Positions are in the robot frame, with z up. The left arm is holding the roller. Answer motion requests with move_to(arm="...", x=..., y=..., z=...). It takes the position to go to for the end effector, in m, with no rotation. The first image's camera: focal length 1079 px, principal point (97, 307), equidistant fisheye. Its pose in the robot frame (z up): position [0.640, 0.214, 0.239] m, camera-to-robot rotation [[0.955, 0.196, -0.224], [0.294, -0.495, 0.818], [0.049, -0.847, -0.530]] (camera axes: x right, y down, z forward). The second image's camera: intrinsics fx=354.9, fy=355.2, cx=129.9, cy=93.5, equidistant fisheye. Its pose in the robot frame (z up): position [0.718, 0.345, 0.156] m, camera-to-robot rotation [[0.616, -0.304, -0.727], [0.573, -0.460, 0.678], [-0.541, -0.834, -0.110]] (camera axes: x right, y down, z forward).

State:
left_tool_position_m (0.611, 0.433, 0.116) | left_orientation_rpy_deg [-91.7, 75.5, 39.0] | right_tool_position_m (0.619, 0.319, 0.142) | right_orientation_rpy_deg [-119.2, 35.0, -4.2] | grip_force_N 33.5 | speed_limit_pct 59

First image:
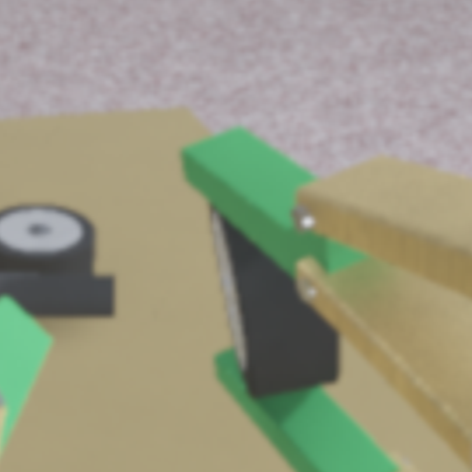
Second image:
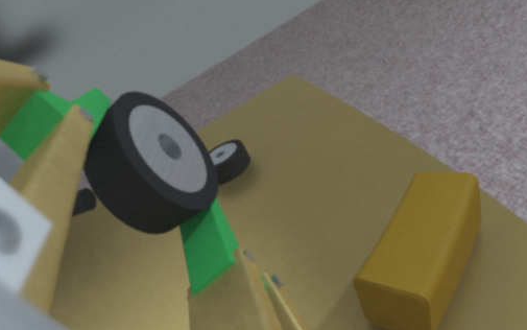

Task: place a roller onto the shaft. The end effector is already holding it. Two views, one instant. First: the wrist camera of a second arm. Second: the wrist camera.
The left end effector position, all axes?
(0.611, 0.433, 0.116)
